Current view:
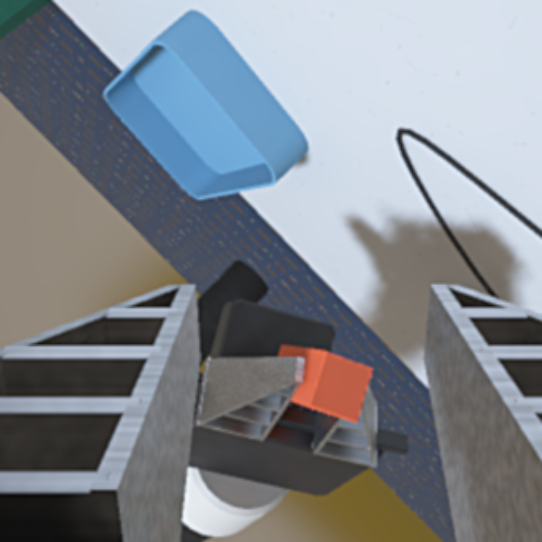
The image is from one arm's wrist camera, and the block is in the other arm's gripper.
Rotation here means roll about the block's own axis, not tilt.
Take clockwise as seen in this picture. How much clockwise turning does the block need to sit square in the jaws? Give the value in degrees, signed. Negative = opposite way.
-4.0
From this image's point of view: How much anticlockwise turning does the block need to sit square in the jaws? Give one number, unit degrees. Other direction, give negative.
+4.0
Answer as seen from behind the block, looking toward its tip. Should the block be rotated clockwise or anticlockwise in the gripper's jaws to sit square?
clockwise
